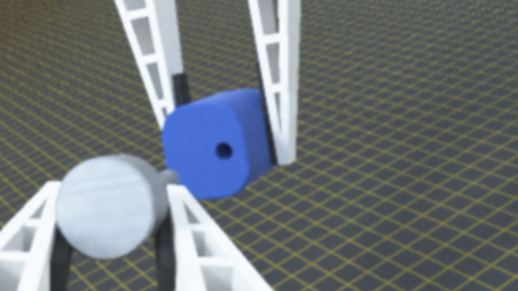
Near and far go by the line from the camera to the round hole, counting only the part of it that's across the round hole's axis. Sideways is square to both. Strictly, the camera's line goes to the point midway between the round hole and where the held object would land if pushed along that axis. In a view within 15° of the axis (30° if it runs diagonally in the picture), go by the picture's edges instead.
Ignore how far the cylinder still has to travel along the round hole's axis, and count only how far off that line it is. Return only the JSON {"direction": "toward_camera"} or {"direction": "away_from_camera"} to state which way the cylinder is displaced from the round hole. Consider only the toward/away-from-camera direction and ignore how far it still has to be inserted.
{"direction": "away_from_camera"}

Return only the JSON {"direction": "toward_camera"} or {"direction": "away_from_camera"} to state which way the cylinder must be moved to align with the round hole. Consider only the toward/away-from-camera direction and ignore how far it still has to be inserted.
{"direction": "toward_camera"}

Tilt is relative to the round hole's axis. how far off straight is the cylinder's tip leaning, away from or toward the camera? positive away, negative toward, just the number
+17.7°

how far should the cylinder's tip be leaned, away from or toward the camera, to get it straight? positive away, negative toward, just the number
-17.7°
